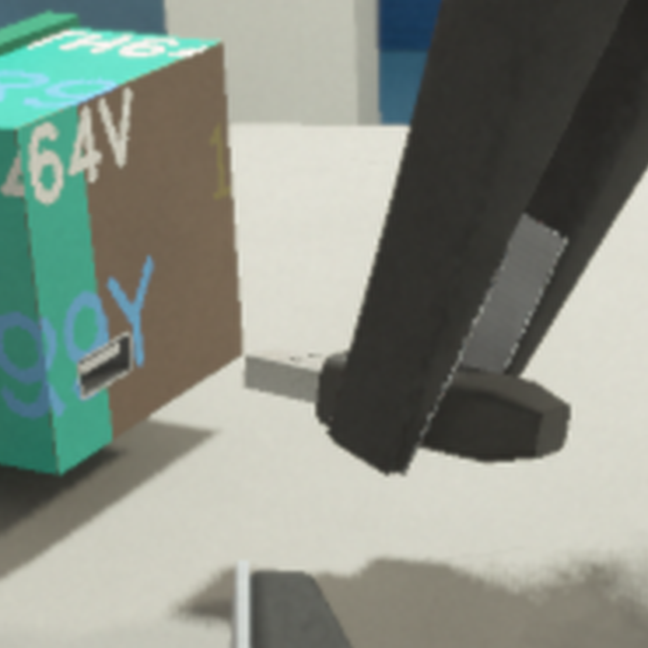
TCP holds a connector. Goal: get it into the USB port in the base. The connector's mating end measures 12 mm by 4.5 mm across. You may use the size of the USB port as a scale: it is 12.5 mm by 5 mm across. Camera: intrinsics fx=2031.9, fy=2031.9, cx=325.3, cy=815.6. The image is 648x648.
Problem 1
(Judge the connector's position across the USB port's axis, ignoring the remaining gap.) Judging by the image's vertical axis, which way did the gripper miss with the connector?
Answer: Up
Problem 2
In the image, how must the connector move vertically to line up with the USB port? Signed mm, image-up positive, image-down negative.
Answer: -3.2 mm
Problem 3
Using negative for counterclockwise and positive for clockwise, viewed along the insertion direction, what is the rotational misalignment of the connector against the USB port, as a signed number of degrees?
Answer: +14°
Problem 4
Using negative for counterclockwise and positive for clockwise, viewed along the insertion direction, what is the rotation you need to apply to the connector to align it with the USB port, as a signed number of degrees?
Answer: -14°
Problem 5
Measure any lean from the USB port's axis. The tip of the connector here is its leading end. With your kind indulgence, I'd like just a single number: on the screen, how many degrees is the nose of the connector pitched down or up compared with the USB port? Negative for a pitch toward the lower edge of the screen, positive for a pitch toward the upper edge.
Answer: +3°
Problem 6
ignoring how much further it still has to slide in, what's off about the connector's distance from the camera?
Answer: it's too close
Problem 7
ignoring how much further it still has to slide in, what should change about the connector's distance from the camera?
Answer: make it farther
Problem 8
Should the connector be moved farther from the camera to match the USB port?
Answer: Yes
